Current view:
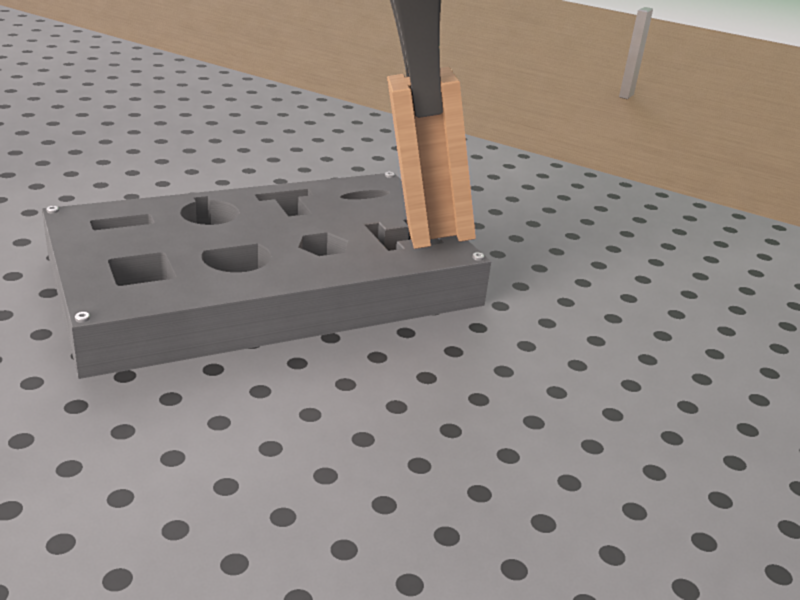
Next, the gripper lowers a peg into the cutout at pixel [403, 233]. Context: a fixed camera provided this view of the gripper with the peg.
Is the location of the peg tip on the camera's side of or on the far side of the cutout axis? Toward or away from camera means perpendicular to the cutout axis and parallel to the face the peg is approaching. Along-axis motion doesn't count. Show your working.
Tip at (440, 232), cutout at (403, 233)
Gap along the axis ≈ 7.1 mm
Pushed straight in, it lands at (439, 243)
Its miss has a component of 6.3 px towards the camera
Scale that way ≈ 0.77 px/mm
Offset = 6.3 / 0.77 = 8.2 mm
Answer: camera's side
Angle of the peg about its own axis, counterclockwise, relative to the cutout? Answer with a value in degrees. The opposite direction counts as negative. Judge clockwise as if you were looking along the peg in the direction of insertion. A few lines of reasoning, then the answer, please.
Across its tip, its midline runs from (412, 237) to (469, 227)
Matched to the cutout, that would run from (414, 240) to (466, 224)
So it's rolled about 20° clockwise
Answer: -20
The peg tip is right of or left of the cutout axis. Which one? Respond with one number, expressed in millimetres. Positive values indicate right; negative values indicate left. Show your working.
Tip at (440, 232), cutout at (403, 233)
Gap along the axis ≈ 7.1 mm
Pushed straight in, it lands at (439, 243)
Its miss has a component of 37.0 px right
Scale that way ≈ 1.72 px/mm
Offset = 37.0 / 1.72 = 21.5 mm
Answer: 21.5
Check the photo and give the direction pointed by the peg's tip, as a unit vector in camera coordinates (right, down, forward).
[0.13, 0.88, 0.46]
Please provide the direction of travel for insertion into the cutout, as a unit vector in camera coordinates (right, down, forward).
[-0.08, 0.86, 0.51]
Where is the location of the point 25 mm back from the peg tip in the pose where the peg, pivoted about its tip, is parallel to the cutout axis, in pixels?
(445, 192)
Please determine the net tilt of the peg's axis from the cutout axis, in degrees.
13°
